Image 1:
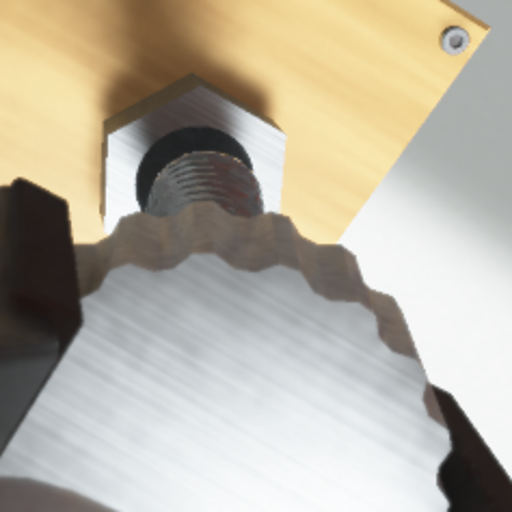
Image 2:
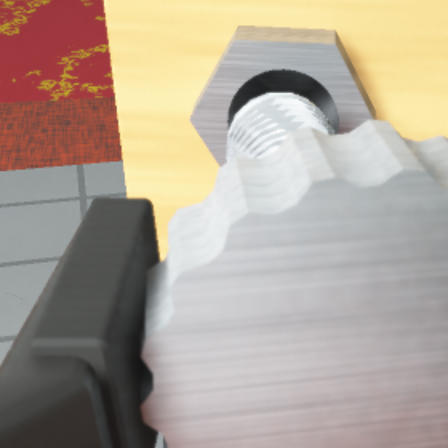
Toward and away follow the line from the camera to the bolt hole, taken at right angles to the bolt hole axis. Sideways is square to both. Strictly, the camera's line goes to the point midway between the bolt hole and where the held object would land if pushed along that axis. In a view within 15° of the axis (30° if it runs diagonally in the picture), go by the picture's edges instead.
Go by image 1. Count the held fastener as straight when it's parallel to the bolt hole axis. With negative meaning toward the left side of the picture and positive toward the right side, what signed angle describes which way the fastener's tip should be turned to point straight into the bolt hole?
-10.1°
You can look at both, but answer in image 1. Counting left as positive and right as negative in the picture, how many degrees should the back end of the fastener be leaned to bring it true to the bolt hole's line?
-10.1°
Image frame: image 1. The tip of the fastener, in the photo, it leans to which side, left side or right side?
right
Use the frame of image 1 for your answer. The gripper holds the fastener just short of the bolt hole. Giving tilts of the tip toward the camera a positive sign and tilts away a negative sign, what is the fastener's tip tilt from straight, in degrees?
-6.4°
